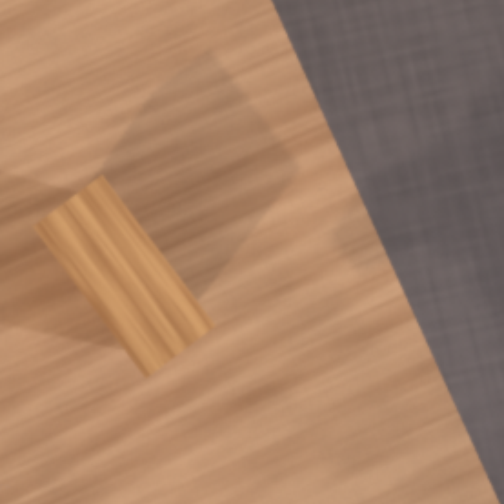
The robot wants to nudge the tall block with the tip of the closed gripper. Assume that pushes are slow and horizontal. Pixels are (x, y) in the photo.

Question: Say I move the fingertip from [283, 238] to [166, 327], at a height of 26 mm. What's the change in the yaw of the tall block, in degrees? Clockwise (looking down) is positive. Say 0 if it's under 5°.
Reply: 35
